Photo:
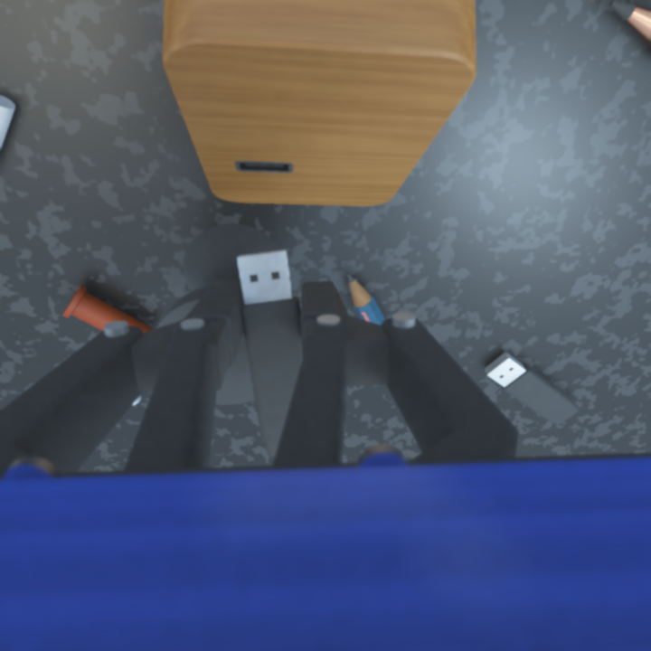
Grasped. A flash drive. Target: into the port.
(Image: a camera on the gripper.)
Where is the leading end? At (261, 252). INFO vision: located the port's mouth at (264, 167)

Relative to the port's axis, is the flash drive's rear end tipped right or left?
Right

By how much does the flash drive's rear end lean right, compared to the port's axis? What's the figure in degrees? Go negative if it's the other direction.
9

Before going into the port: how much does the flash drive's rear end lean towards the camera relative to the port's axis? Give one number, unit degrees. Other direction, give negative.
-15

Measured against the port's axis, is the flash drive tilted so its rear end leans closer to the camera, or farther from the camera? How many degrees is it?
Farther, 15°

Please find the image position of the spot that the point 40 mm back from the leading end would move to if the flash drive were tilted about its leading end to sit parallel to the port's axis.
(259, 417)

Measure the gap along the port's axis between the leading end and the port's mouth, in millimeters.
23 mm

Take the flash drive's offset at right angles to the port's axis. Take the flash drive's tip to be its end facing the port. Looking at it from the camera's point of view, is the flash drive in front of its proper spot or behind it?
front

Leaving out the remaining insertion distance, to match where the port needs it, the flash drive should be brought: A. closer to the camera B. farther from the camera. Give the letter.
B

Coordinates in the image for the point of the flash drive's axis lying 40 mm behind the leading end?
(285, 406)

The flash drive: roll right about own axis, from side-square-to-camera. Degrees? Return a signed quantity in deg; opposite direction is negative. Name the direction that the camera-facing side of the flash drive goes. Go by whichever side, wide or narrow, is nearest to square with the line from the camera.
-6

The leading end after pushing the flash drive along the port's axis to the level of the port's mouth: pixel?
(263, 161)

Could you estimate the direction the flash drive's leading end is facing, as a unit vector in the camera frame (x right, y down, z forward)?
[-0.13, -0.97, -0.20]

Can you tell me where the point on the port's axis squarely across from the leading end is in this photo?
(263, 255)

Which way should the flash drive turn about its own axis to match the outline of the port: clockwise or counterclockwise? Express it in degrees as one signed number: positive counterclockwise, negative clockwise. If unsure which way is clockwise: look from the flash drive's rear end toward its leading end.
-4
